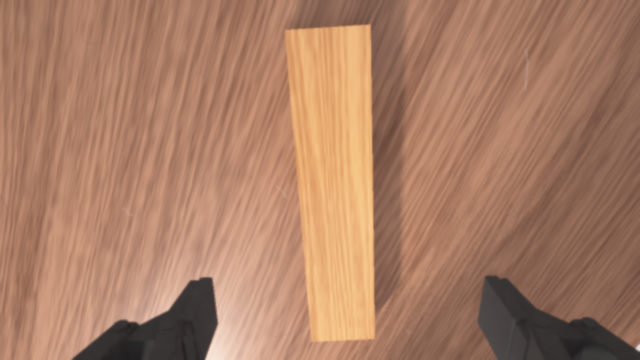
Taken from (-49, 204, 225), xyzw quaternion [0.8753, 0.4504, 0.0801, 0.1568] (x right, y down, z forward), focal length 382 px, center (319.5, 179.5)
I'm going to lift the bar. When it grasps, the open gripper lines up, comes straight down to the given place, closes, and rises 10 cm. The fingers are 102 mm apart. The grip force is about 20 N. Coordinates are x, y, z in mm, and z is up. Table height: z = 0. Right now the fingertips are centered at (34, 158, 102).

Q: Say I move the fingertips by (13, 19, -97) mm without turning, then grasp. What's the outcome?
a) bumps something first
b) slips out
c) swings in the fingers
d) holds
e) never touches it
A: d

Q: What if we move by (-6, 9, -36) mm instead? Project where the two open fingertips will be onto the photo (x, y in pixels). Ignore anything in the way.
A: (242, 232) and (461, 231)
